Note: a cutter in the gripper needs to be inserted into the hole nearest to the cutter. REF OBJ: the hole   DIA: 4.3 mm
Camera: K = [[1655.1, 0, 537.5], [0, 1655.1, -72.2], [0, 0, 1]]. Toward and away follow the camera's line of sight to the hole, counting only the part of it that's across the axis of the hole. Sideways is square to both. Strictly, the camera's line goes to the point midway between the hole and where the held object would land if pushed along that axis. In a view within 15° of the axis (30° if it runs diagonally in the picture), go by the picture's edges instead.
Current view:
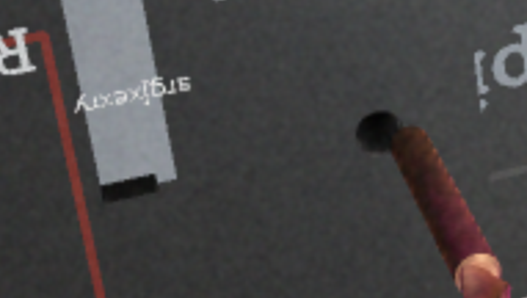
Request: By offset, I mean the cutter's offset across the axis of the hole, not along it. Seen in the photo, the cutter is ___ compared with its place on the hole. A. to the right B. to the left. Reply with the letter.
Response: A

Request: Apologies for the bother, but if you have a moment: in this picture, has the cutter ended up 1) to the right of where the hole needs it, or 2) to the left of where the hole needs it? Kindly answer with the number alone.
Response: 1

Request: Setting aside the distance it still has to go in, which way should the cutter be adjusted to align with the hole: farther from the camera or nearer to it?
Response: Farther

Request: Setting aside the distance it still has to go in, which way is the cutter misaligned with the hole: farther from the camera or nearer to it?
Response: Nearer

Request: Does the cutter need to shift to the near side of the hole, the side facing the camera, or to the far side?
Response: far
